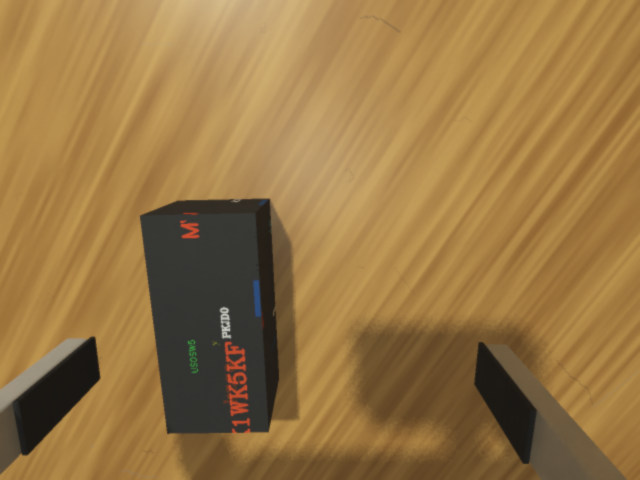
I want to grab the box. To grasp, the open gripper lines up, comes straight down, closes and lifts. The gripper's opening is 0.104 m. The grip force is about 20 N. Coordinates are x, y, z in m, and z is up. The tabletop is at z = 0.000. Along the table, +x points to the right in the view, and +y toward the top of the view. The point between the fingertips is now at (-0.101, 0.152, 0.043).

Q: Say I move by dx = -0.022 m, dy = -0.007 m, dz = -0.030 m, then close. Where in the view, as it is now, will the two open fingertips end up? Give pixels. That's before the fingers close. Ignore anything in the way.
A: (83, 332) and (380, 336)

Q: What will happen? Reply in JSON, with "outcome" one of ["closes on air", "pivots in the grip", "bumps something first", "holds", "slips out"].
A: {"outcome": "holds"}
